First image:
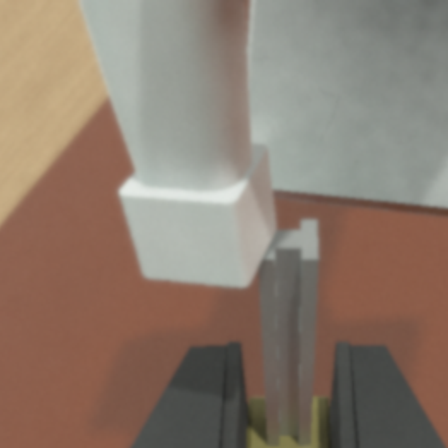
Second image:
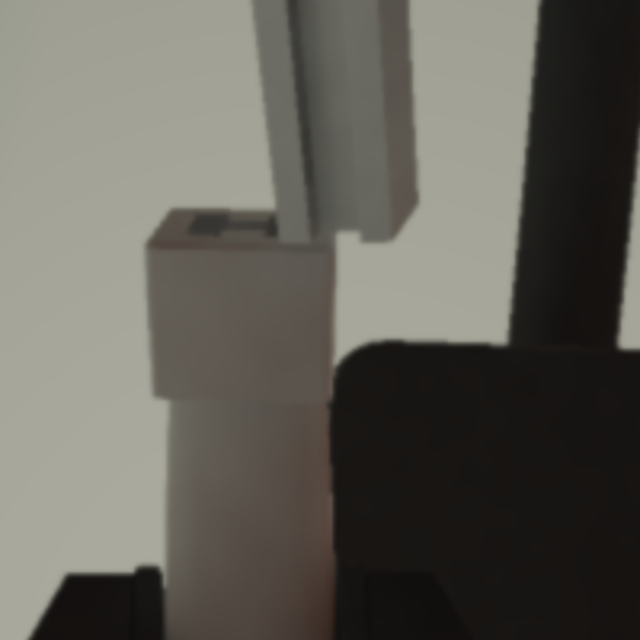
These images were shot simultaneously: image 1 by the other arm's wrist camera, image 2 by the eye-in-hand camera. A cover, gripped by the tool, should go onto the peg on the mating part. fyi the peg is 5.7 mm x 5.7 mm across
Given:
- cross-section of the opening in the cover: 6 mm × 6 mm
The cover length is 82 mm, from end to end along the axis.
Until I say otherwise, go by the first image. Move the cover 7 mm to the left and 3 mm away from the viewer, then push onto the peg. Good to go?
Not yet. That move goes the wrong way. Swing the cover's rear end 4° to the right and 8° toward the viewer, pivoting on its leading end. Roll it 15° anticlockwise, as seen from its rear end. Move the cover 7 mm to the right and 3 mm away from the viewer. Then push it straight on.
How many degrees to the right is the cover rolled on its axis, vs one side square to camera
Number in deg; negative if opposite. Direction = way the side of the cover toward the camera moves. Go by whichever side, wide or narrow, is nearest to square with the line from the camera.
-25
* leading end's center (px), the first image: x=212, y=253
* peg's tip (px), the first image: x=288, y=239
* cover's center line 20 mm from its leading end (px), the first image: x=165, y=7
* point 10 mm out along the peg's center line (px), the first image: x=287, y=145
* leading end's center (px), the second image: x=245, y=225
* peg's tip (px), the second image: x=350, y=223
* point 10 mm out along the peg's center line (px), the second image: x=366, y=408
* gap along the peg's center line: 1 mm
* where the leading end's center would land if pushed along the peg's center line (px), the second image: x=242, y=204
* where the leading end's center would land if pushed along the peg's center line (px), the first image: x=213, y=262
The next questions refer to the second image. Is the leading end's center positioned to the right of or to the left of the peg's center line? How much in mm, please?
left, 5 mm
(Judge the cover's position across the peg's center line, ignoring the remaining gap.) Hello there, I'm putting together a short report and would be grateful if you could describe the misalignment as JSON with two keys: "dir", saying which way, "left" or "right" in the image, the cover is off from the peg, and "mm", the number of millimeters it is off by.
{"dir": "left", "mm": 5}
